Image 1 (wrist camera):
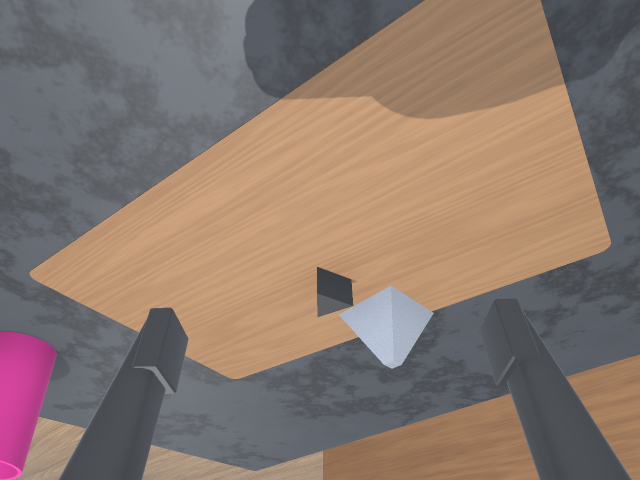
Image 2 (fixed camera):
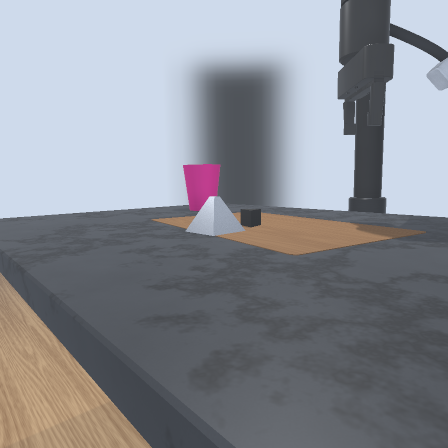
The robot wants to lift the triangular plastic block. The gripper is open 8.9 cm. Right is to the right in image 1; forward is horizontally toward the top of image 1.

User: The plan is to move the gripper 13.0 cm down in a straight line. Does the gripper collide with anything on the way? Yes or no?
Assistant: No
